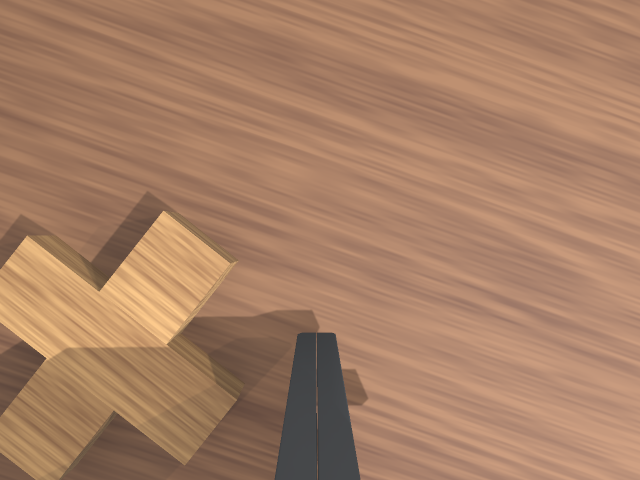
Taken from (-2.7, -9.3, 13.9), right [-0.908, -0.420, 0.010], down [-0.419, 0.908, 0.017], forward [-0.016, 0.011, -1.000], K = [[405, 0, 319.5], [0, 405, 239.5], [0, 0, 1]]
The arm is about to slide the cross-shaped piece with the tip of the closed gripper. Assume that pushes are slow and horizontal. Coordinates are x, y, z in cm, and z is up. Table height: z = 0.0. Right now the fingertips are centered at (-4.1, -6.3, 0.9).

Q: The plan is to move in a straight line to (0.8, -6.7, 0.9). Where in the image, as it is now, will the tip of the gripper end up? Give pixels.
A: (183, 262)

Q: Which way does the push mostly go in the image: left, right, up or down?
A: left

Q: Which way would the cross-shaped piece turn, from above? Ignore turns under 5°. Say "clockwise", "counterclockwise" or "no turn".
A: counterclockwise
